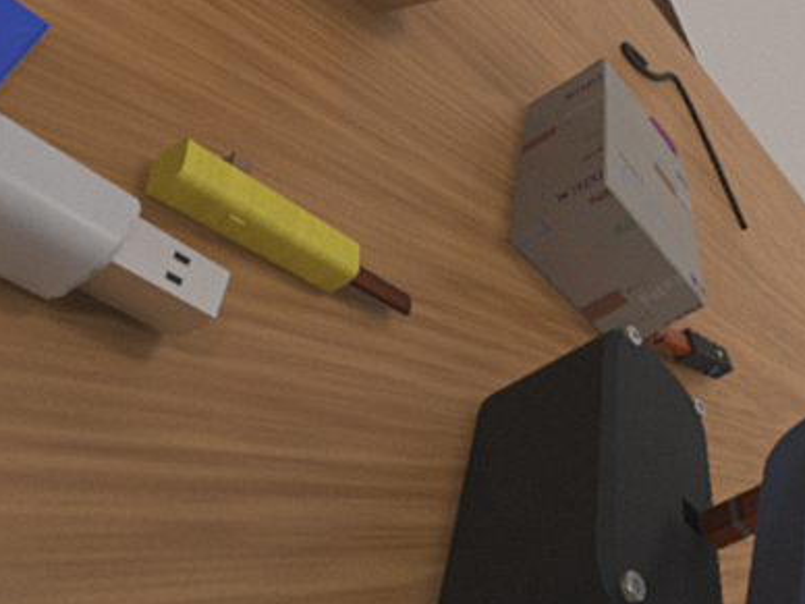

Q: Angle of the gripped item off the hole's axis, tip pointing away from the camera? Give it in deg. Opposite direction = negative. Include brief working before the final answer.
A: If it were straight, the gripped item would be seen about 68° from end-on
It's seen about 68° from end-on
Its tail end leans 68 - 68 = 0°
Final answer: 0
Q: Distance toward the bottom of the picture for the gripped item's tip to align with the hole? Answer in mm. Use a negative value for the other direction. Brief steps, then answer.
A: Tip at (709, 531), hole at (691, 516)
Gap along the axis ≈ 1.6 mm
Pushed straight in, it lands at (702, 534)
Its miss has a component of 21.0 px toward the bottom of the picture
Scale that way ≈ 5.7 px/mm
Offset = 21.0 / 5.7 = 3.7 mm
Final answer: -3.7
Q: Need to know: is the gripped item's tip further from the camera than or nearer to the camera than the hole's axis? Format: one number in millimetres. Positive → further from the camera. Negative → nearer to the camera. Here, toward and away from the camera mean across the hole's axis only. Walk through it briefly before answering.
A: Tip at (709, 531), hole at (691, 516)
Gap along the axis ≈ 1.6 mm
Pushed straight in, it lands at (702, 534)
Its miss has a component of 2.5 px further from the camera
Scale that way ≈ 2.23 px/mm
Offset = 2.5 / 2.23 = 1.1 mm
Final answer: +1.1
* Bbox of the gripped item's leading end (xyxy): [700, 512, 719, 550]
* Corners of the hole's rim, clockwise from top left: (682, 496), (698, 512), (701, 537), (683, 521)
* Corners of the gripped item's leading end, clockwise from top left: (700, 512), (715, 525), (719, 550), (703, 537)
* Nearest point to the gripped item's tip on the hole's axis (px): (699, 513)
